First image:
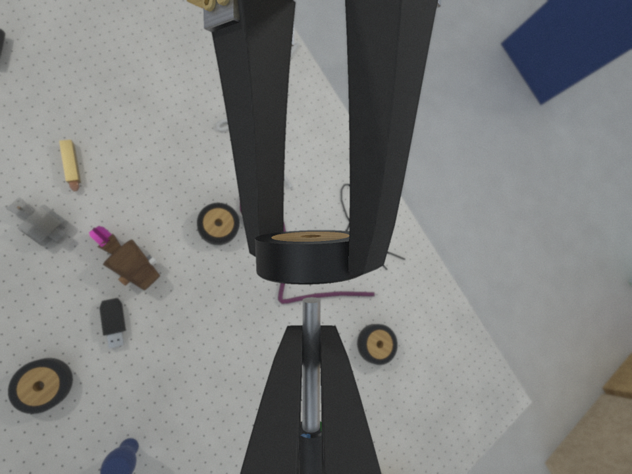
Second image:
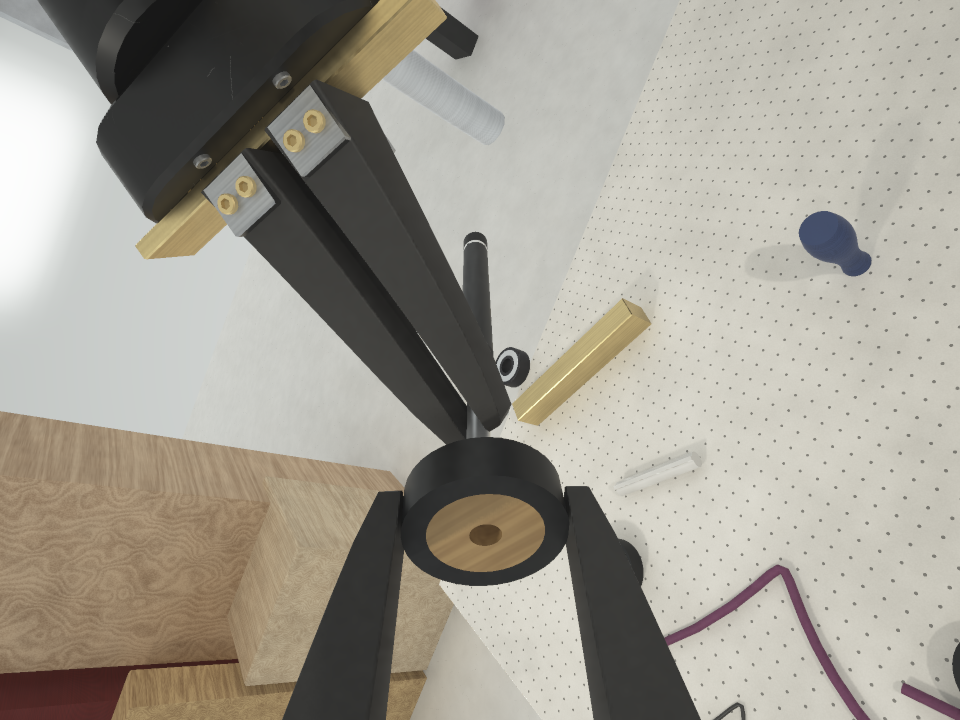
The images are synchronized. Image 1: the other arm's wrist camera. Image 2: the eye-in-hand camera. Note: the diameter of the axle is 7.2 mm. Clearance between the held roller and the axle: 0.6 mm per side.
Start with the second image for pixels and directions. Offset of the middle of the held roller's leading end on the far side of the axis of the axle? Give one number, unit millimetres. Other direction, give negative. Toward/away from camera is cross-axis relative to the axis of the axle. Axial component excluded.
0.9

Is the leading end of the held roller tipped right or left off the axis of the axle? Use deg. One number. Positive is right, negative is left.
-2.2

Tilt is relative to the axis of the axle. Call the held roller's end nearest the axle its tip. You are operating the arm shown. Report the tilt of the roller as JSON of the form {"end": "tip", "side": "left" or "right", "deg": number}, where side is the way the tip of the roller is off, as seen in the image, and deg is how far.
{"end": "tip", "side": "left", "deg": 2.2}
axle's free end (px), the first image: x=311, y=300
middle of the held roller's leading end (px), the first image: x=311, y=271
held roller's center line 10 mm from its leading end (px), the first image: x=310, y=245
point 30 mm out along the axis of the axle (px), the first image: x=312, y=223
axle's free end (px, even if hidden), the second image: x=479, y=461
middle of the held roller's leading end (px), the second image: x=482, y=493
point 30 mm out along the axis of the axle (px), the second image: x=480, y=550
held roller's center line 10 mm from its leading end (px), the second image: x=484, y=523
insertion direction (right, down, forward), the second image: [-0.02, -0.56, 0.83]
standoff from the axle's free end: 11.2 mm
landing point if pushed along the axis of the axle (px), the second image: x=482, y=463
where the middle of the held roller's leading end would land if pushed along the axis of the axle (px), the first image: x=311, y=299

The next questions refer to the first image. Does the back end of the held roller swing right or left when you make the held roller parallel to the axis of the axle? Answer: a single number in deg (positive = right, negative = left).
1.7

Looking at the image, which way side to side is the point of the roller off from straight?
Right

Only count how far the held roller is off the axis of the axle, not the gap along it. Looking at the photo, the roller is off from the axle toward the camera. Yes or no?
No
